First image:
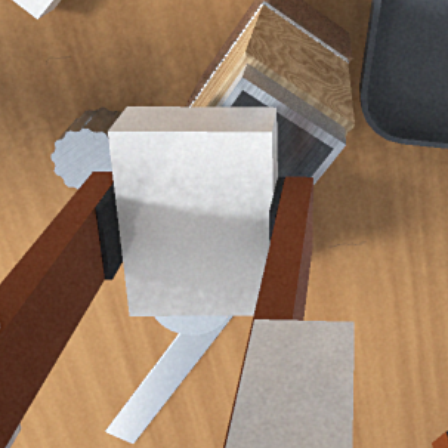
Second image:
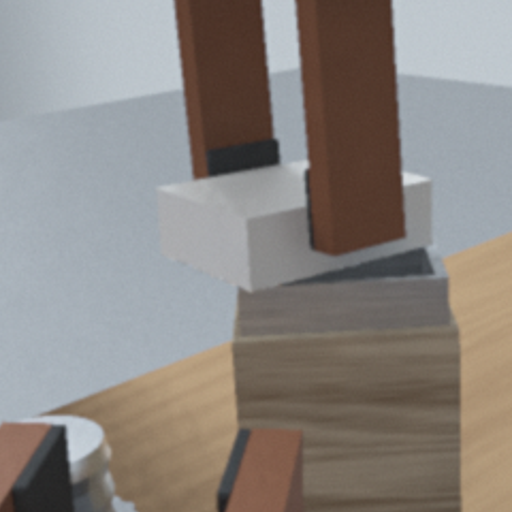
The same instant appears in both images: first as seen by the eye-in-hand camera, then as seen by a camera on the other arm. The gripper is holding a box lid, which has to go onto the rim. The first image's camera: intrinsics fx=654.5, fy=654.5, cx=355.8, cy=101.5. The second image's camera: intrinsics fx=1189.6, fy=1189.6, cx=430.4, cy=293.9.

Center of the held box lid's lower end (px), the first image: [208, 196]
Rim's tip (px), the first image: [245, 177]
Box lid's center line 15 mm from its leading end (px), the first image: [197, 226]
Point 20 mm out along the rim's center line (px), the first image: [236, 217]
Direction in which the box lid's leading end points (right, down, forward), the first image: [-0.04, -0.35, 0.93]
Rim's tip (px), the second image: [341, 260]
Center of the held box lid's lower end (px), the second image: [298, 250]
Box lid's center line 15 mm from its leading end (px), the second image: [295, 188]
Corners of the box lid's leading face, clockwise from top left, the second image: [161, 255], [337, 215], [432, 245], [250, 292]
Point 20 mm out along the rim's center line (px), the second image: [337, 177]
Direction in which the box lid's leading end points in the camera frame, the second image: [0.01, 0.95, 0.32]
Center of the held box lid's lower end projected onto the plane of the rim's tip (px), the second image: [298, 255]
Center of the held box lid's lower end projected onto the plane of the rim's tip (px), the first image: [208, 194]
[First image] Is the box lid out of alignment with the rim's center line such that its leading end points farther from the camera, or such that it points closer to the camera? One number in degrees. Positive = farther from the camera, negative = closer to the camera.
0.7
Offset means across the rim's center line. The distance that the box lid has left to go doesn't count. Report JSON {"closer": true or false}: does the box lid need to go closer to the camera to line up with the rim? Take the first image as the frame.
{"closer": true}
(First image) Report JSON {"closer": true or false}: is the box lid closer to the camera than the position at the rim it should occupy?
{"closer": false}
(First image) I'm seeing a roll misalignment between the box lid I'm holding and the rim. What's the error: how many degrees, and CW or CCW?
35.2° CCW
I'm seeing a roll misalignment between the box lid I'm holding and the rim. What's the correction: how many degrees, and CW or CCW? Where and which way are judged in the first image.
35.2° CW
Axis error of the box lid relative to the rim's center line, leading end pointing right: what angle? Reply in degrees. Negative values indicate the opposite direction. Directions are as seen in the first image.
0.4
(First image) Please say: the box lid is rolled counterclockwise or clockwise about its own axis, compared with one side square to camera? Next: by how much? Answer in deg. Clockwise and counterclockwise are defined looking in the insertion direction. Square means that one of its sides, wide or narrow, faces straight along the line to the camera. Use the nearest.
Counterclockwise, 19.4°
